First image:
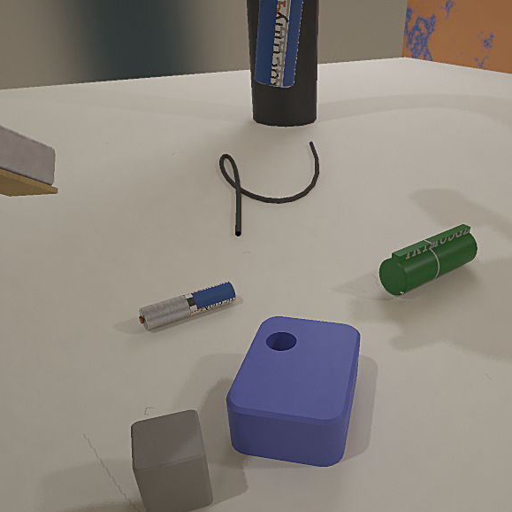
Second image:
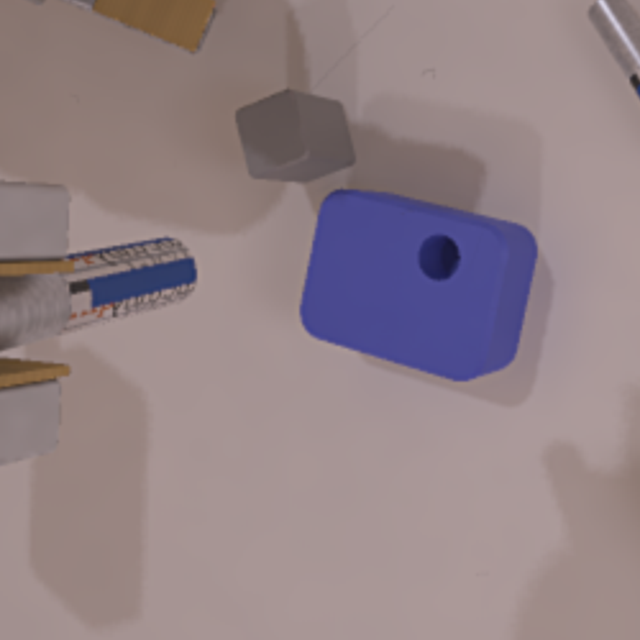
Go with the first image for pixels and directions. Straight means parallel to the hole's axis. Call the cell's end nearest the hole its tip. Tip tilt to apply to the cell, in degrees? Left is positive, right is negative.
-7°
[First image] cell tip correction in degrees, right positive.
7
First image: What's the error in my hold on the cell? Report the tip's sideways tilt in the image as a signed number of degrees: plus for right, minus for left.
-7°
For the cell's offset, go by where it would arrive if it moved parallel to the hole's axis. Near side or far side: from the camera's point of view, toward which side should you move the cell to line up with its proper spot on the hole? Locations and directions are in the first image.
Far side
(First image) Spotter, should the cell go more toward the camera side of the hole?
No
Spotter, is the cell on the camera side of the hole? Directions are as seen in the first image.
Yes
